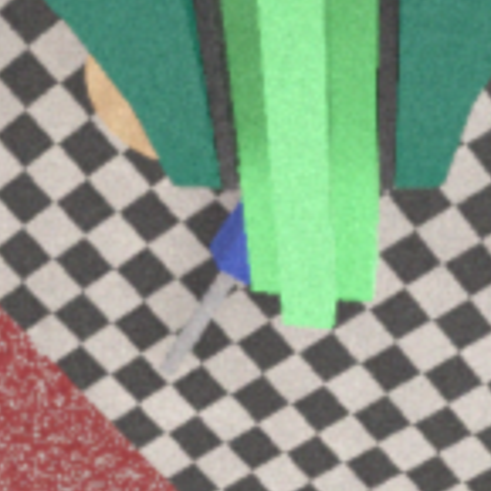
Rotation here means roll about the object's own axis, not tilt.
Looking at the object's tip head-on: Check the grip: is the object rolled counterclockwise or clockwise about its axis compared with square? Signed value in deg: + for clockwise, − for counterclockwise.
-6

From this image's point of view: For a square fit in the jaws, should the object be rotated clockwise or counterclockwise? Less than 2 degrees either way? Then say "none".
Counterclockwise
